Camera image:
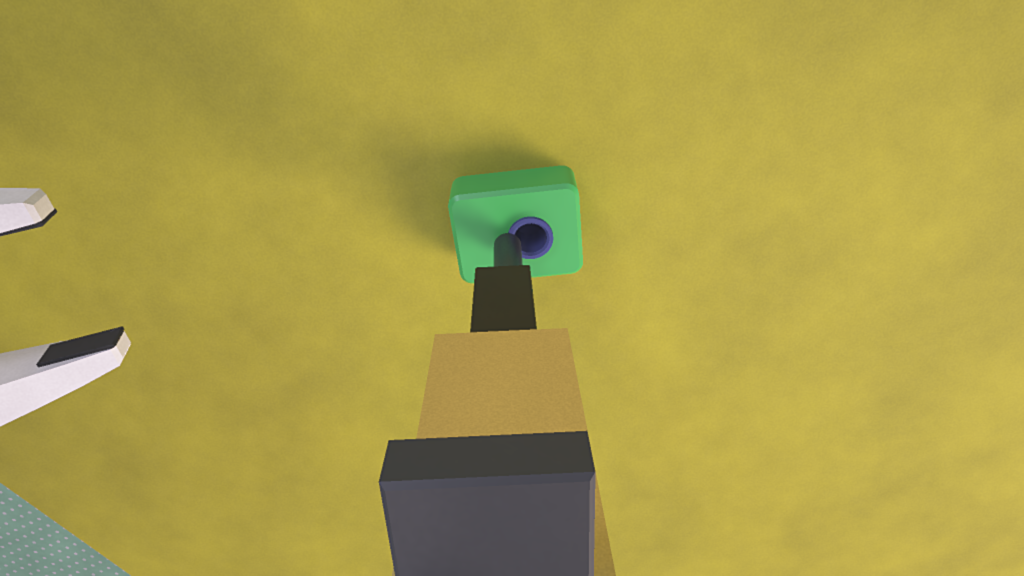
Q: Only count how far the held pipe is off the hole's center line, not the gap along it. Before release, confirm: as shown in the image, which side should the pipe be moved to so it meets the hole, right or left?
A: Right
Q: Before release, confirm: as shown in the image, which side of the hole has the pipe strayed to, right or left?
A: Left
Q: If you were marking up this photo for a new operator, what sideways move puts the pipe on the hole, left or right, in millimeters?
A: Right, 8 mm
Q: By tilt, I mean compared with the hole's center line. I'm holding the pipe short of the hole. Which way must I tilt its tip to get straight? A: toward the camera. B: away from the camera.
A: A
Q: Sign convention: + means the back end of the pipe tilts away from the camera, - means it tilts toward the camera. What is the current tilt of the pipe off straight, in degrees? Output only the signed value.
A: -6
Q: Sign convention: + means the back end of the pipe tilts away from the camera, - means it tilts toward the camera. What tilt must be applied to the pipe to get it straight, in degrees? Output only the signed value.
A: +6
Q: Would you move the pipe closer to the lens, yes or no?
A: Yes
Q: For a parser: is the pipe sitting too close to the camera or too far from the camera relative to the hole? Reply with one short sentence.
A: It is too far from the camera.
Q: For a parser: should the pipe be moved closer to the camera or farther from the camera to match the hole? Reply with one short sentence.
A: It should be moved closer to the camera.
